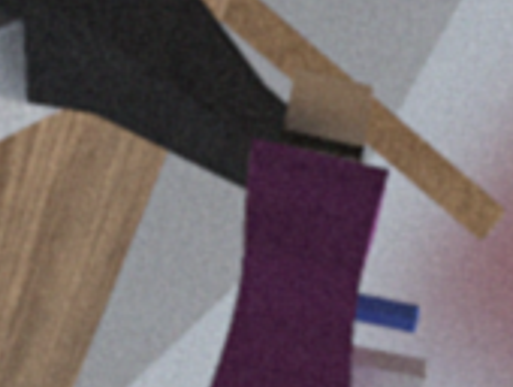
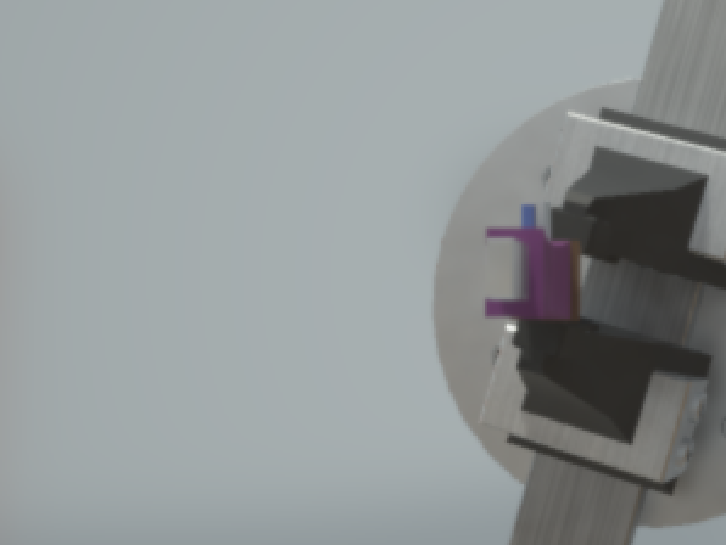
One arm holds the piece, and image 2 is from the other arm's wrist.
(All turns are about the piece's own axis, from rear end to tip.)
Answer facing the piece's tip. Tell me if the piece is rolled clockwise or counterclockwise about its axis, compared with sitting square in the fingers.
Counterclockwise
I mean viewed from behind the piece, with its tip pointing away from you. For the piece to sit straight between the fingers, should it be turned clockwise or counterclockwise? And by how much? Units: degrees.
Counterclockwise, 15.8°
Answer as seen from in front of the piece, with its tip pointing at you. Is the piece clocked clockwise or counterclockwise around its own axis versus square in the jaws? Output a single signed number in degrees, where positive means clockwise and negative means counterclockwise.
-15.8
